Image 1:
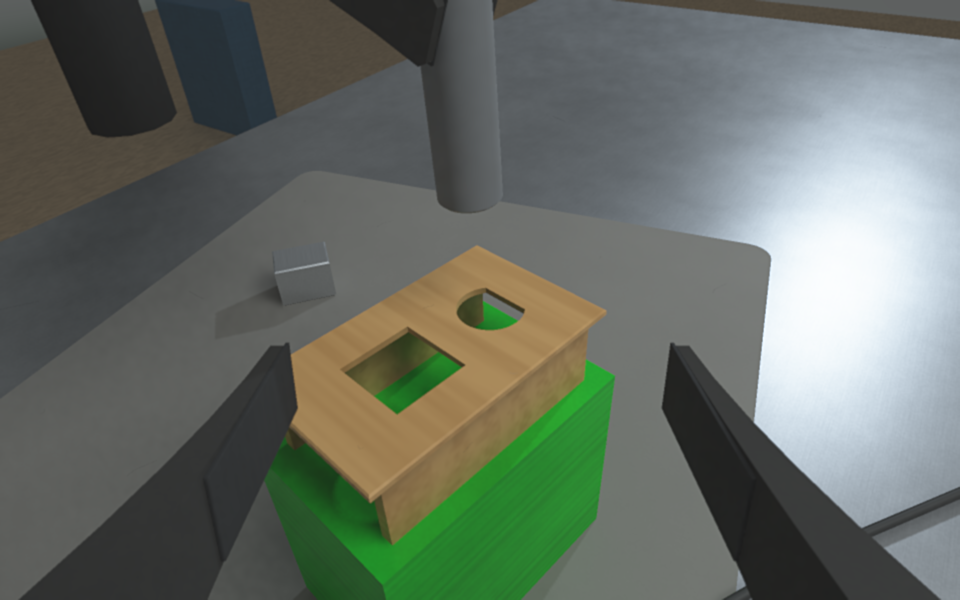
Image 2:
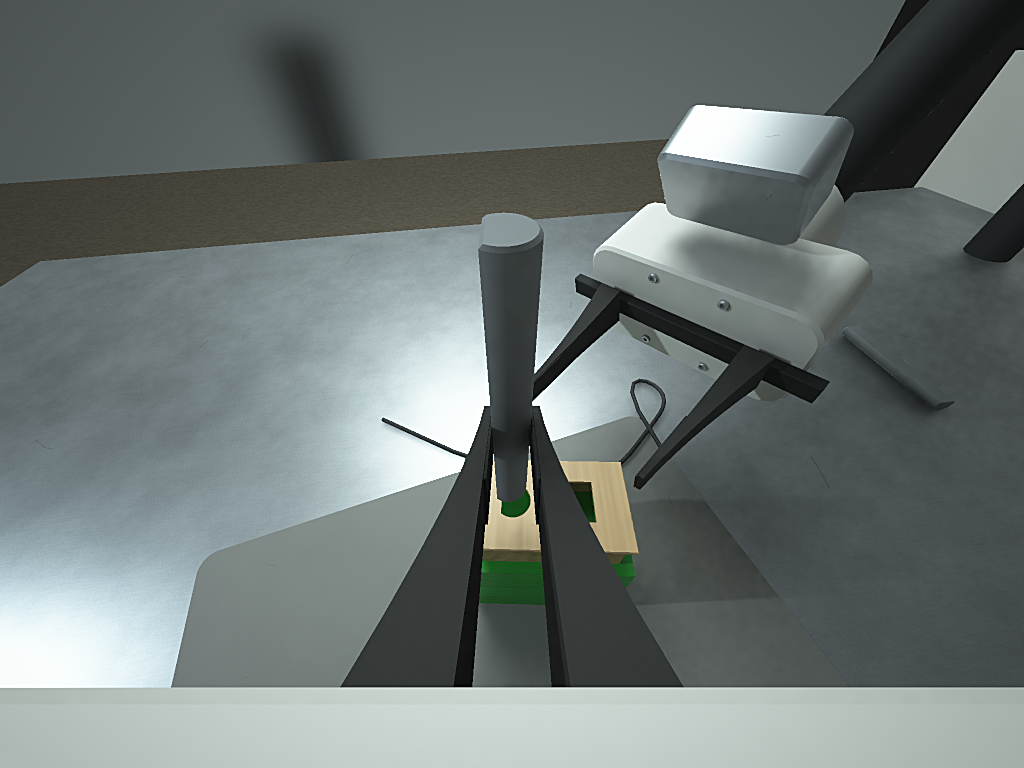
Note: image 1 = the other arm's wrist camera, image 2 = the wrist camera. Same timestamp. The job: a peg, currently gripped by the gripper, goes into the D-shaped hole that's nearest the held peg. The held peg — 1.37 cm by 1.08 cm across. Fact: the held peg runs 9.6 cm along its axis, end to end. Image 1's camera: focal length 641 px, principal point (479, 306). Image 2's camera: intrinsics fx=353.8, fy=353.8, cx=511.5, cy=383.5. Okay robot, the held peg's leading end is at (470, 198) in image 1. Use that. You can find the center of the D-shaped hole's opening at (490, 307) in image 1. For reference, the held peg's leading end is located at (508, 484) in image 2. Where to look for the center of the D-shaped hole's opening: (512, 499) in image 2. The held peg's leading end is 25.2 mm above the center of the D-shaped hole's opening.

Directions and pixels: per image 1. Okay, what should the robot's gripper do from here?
Swing the peg's top 2 deg right, pivoting on its lower end. Move the peg 3.3 mm right and 5.0 mm closer to the camera. Then push it straight in.
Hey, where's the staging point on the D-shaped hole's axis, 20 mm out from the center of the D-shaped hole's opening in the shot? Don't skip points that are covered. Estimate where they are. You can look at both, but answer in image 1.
(487, 232)
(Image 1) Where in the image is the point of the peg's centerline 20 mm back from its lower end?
(461, 104)
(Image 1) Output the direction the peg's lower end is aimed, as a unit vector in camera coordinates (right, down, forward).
[0.07, 0.78, 0.62]
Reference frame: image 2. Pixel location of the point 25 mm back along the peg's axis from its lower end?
(507, 449)
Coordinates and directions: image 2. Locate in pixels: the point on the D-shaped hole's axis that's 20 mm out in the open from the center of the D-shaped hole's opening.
(511, 477)
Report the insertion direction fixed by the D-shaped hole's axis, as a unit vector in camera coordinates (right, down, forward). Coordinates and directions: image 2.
[0.02, 0.68, 0.73]
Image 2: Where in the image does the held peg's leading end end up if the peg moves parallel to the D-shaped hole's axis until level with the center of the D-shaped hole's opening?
(509, 512)
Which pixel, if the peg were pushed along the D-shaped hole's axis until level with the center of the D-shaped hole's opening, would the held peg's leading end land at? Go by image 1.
(475, 295)
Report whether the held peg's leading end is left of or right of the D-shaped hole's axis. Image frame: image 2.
Left
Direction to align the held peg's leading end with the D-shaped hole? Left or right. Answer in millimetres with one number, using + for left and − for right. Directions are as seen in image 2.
-1.6
